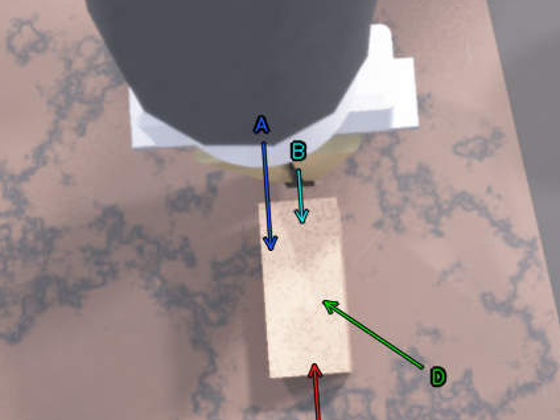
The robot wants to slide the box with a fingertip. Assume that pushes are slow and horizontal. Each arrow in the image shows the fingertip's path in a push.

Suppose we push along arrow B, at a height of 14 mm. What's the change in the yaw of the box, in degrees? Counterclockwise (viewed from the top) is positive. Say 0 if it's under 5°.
0

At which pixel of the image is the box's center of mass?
(307, 291)

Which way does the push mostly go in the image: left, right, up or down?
down
